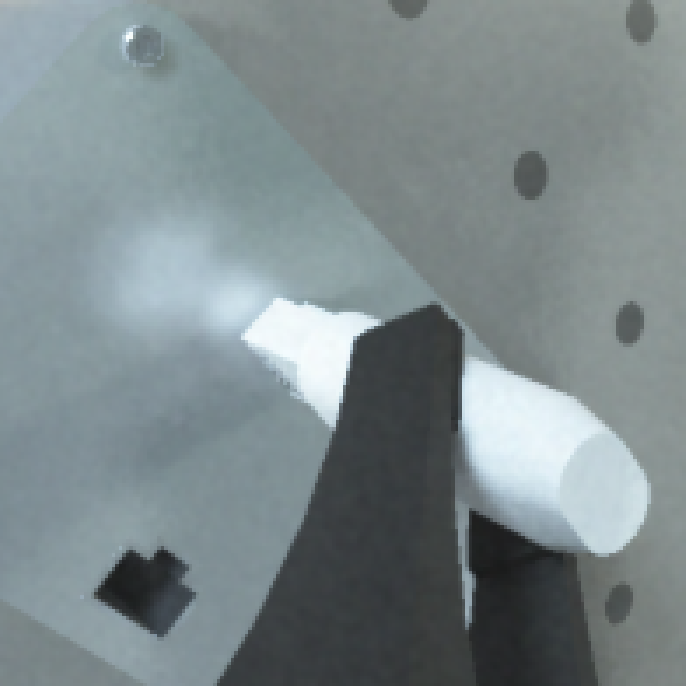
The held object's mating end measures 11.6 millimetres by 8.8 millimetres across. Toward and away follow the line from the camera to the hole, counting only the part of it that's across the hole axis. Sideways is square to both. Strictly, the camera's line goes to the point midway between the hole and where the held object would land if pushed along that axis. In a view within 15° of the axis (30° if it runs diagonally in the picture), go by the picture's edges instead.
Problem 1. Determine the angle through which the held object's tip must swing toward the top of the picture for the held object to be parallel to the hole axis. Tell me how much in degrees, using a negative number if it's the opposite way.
1
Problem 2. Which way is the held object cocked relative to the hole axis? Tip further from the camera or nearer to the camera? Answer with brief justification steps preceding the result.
Tip at (285,347)
50 mm back along its center line: (564,475)
If it were straight, that would be at (547,477)
The difference has a component of 13.3 px further from the camera
At about 7.47 px/mm, that's 13.3 / 7.47 = 1.8 mm
Its rear end leans asin(1.8 / 50) = 2° that way, so its tip points nearer to the camera
Answer: nearer
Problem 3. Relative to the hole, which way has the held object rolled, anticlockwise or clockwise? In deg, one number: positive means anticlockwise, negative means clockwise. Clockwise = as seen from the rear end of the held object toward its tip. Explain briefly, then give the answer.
Across its tip, its midline runs from (261,373) to (309,321)
Matched to the hole, that would run from (263,375) to (307,319)
So it's rolled about 5° clockwise
Answer: -5
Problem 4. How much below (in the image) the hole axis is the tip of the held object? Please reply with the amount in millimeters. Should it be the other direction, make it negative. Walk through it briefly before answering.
Tip at (285,347), hole at (146,594)
Gap along the axis ≈ 0.4 mm
Pushed straight in, it lands at (284,346)
Its miss has a component of 282.3 px toward the top of the picture
Scale that way ≈ 8.34 px/mm
Offset = 282.3 / 8.34 = 33.8 mm
Answer: -33.8
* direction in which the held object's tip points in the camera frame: [-0.65, -0.27, 0.71]
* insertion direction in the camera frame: [-0.62, -0.27, 0.74]
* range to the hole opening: 16.7 cm
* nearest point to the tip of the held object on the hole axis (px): (147,595)
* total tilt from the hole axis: 2 deg
